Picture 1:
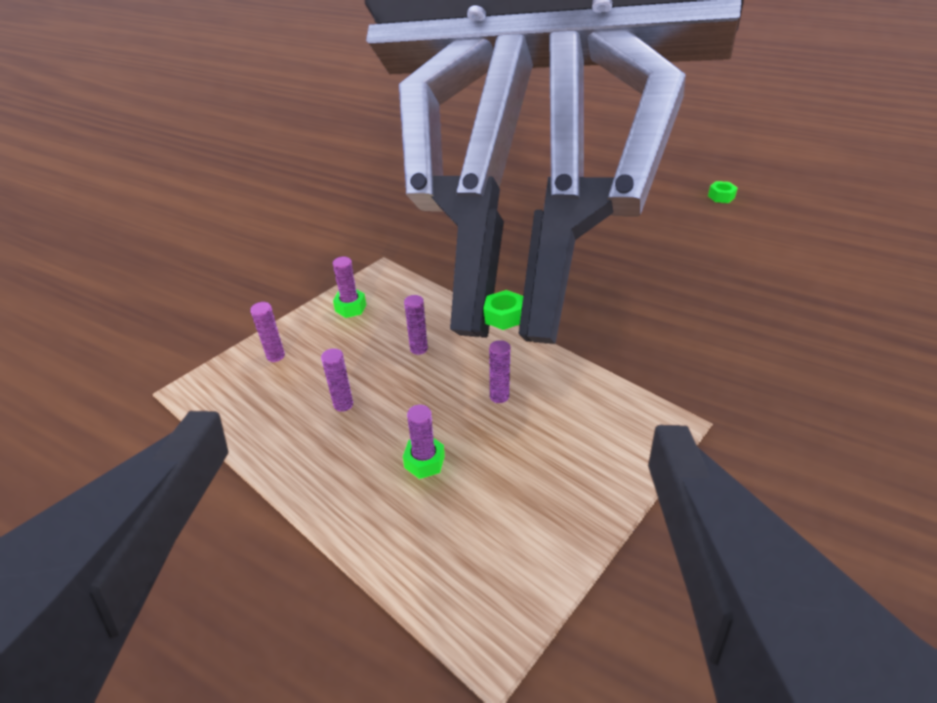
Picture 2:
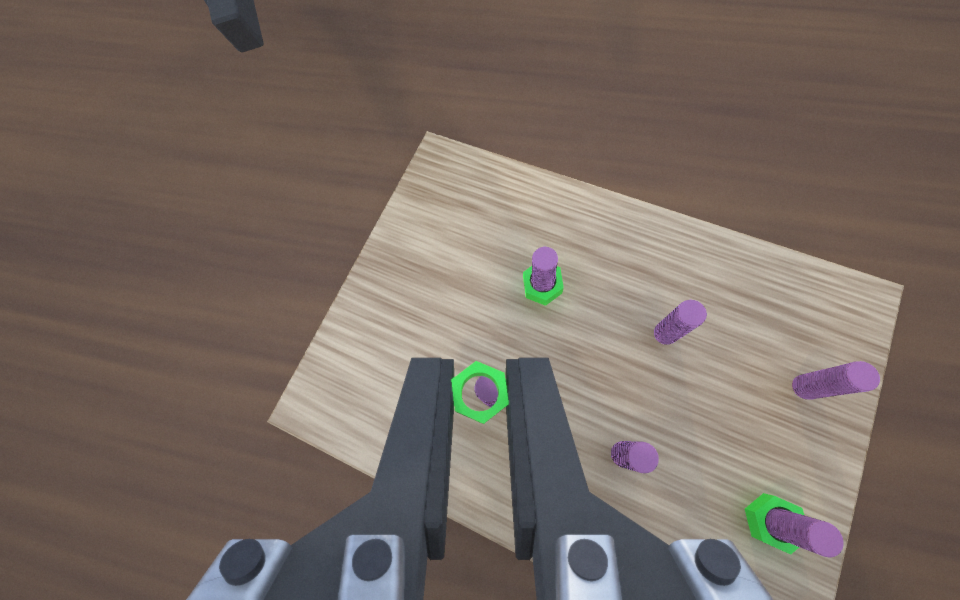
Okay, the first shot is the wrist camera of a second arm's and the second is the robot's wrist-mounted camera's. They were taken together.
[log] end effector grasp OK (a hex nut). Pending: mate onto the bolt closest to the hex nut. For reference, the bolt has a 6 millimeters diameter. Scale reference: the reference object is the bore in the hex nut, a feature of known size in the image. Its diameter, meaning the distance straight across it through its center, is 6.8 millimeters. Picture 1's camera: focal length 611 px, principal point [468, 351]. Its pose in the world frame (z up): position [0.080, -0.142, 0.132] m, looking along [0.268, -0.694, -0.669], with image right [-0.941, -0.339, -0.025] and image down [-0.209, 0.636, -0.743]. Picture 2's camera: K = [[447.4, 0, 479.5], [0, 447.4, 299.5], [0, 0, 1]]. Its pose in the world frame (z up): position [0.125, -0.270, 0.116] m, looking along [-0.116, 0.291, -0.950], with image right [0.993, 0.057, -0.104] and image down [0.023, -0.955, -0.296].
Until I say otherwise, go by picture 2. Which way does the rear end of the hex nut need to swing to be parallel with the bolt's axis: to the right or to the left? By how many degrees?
left, 6°
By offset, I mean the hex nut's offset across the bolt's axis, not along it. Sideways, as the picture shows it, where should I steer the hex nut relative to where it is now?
Further right
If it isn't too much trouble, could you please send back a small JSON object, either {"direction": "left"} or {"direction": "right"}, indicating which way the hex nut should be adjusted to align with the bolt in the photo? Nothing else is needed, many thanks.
{"direction": "right"}
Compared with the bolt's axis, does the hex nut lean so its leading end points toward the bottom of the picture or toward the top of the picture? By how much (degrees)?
0°
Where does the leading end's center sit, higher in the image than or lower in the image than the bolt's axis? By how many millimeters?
lower, 2.1 mm
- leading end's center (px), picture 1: [505, 318]
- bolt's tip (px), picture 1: [499, 346]
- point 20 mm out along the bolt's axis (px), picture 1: [500, 286]
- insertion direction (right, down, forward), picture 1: [0.03, 0.74, 0.67]
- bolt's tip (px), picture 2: [488, 387]
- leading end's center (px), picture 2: [479, 394]
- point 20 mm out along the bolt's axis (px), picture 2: [477, 374]
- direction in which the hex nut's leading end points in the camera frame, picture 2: [0.00, 0.29, 0.96]
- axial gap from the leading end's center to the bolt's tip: 8.4 mm
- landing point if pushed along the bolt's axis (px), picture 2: [484, 398]
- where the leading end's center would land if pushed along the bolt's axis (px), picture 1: [504, 342]
